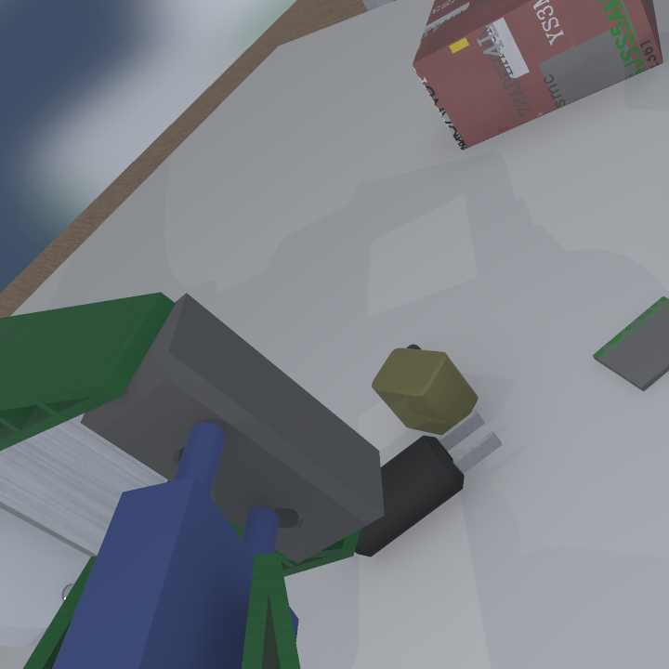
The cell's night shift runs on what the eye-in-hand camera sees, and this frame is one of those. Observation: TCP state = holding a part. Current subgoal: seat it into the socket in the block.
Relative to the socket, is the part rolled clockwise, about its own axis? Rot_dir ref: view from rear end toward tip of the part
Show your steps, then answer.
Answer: Across its tip, its midline runs from (223, 478) to (252, 472)
Matched to the socket, that would run from (226, 482) to (248, 468)
So it's rolled about 21° clockwise
So: Yes
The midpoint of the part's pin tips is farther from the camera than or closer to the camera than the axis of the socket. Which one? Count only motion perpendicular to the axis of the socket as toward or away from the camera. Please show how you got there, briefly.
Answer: Tip at (237, 475), socket at (240, 491)
Gap along the axis ≈ 0.9 mm
Pushed straight in, it lands at (238, 471)
Its miss has a component of 20.1 px closer to the camera
Scale that way ≈ 4.28 px/mm
Offset = 20.1 / 4.28 = 4.7 mm
So: Closer
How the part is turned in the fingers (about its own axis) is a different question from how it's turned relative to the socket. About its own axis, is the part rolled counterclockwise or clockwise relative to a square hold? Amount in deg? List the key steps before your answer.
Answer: Across its tip, its midline runs from (223, 478) to (252, 472)
Square in the fingers, that would run from (221, 475) to (253, 476)
So it's rolled about 19° counterclockwise
So: Counterclockwise, 19 degrees
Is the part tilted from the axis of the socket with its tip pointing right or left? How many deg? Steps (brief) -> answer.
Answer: Tip at (237, 475)
20 mm back along its center line: (210, 593)
If it were straight, that would be at (221, 593)
The difference has a component of 10.9 px left
At about 7.76 px/mm, that's 10.9 / 7.76 = 1.4 mm
Its rear end leans asin(1.4 / 20) = 4° that way, so its tip points right
So: Right, 4 degrees
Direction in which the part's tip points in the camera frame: [0.07, -0.60, 0.80]
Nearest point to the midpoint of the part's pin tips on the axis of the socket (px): (240, 496)
